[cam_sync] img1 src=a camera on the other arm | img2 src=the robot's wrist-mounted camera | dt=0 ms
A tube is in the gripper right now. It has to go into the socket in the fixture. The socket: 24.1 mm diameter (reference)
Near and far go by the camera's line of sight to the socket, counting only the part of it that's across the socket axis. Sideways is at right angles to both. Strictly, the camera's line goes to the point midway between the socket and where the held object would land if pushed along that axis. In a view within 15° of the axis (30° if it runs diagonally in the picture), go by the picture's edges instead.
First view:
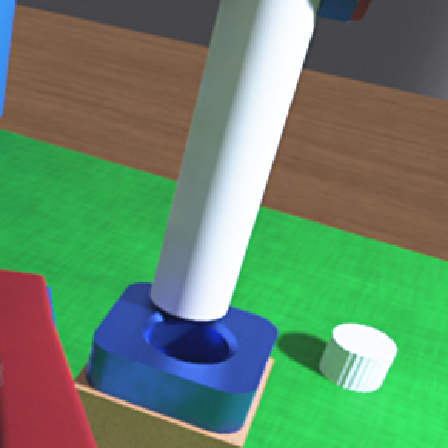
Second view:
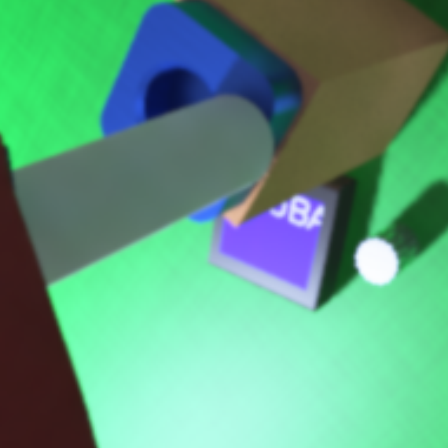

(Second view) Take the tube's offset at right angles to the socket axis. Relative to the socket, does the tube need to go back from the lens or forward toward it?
Back from the lens, 15.2 mm.
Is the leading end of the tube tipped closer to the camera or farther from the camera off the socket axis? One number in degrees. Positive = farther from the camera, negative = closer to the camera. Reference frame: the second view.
2
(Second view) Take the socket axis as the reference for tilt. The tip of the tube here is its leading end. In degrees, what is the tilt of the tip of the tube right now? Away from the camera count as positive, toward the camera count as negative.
+2°
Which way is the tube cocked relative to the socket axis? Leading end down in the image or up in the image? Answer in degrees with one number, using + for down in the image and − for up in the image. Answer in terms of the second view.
-1
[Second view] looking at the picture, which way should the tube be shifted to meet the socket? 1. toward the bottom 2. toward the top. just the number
2
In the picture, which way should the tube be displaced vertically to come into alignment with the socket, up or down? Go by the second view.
Up
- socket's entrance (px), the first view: [189, 336]
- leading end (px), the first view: [188, 300]
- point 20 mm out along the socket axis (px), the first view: [206, 277]
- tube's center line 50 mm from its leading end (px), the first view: [231, 142]
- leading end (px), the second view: [232, 141]
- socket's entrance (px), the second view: [175, 113]
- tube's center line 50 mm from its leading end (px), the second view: [112, 193]
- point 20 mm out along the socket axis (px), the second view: [128, 128]
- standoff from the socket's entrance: 0.10 cm
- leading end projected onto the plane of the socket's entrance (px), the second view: [234, 140]
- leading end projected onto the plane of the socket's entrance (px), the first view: [187, 303]
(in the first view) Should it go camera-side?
Yes.
